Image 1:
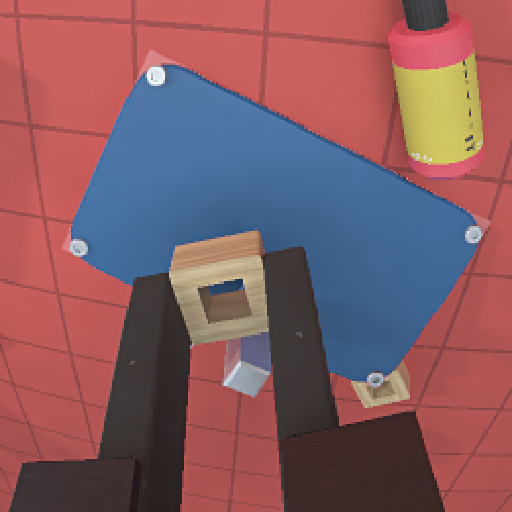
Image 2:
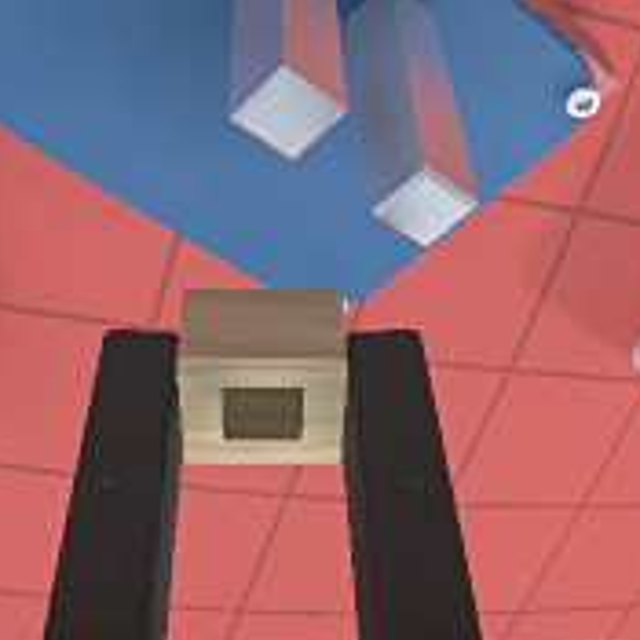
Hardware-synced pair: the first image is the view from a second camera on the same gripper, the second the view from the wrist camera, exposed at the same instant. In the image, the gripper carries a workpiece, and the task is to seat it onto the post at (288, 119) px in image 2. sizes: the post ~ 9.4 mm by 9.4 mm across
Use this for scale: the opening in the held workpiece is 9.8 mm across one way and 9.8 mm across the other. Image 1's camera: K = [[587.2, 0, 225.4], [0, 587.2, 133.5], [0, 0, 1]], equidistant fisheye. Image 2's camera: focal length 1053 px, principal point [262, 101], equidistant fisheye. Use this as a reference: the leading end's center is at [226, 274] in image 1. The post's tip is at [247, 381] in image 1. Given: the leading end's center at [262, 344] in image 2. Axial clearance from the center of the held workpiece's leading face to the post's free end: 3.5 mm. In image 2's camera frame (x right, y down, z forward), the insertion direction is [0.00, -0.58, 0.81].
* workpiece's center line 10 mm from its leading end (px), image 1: [225, 297]
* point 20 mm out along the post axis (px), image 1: [245, 430]
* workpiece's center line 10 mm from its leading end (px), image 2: [262, 402]
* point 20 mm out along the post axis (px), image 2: [292, 244]
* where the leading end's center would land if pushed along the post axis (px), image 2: [262, 324]
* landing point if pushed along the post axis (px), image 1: [227, 267]
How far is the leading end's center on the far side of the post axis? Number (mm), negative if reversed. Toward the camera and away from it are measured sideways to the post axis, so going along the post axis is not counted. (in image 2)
34
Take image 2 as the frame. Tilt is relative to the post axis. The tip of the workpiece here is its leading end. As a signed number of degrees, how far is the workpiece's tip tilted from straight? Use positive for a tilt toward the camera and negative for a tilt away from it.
-4°
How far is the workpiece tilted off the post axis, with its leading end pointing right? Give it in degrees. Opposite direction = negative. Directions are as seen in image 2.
0
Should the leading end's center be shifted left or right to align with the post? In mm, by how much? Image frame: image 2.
right, 3 mm
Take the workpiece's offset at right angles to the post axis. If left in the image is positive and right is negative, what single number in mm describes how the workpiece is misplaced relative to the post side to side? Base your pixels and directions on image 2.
+3 mm
